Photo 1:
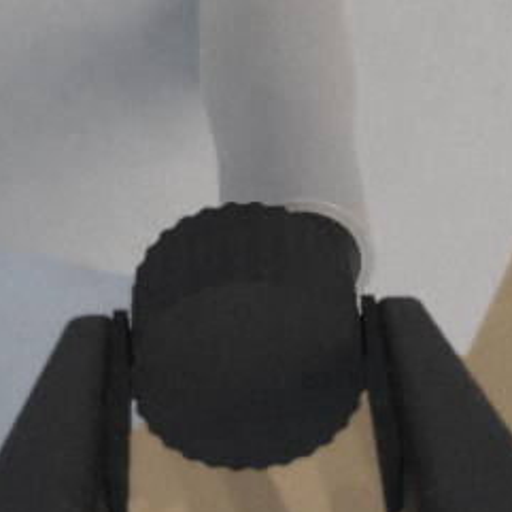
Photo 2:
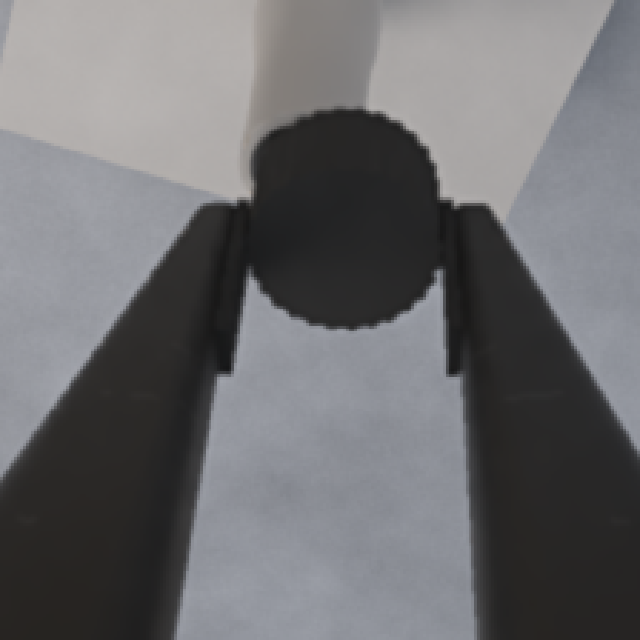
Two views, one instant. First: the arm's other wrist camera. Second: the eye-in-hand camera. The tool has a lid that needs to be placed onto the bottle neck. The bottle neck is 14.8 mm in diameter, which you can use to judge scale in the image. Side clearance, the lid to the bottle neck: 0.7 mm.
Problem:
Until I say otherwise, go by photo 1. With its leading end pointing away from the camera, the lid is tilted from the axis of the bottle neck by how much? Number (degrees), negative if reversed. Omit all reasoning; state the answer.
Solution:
0
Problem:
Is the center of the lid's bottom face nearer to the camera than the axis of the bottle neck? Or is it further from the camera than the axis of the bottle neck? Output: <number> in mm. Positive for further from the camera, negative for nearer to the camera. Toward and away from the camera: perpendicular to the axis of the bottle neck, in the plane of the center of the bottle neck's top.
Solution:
0
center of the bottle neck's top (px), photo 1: [298, 264]
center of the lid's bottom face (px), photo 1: [243, 296]
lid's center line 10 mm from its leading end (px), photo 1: [247, 360]
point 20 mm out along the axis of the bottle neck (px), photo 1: [312, 392]
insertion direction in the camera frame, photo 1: [-0.05, -0.55, 0.83]
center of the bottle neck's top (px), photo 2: [301, 169]
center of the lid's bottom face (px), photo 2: [347, 188]
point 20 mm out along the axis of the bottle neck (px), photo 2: [290, 267]
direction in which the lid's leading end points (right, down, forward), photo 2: [0.00, -0.58, 0.81]
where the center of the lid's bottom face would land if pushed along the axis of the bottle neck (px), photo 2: [348, 167]
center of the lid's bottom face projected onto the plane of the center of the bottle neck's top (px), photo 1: [242, 269]
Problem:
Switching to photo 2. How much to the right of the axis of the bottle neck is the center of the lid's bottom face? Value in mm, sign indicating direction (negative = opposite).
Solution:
5
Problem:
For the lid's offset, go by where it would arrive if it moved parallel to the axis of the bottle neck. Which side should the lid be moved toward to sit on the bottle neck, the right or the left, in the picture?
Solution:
left
